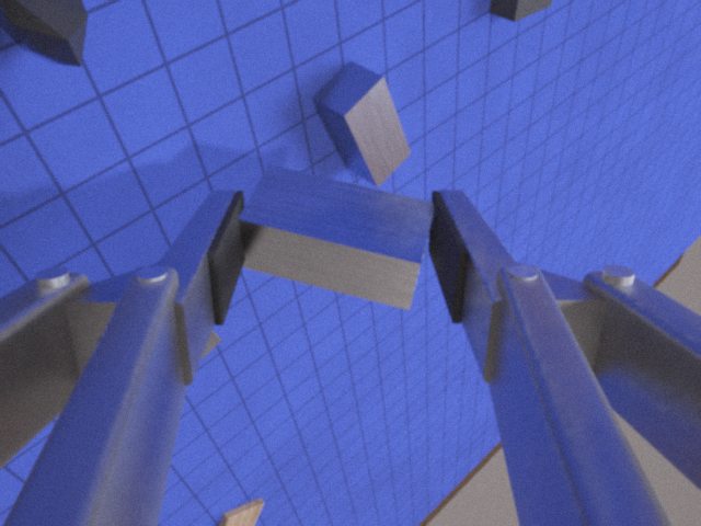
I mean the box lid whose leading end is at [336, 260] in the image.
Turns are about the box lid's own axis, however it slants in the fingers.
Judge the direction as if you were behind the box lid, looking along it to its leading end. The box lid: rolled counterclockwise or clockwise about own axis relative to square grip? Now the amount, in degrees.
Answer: 16 deg clockwise
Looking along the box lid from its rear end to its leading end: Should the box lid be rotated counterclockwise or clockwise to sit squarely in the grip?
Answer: Counterclockwise
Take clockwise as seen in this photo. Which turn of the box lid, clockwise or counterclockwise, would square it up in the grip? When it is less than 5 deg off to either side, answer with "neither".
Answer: Counterclockwise
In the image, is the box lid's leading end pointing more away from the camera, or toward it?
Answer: Away
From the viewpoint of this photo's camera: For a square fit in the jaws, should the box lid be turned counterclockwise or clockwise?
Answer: Counterclockwise
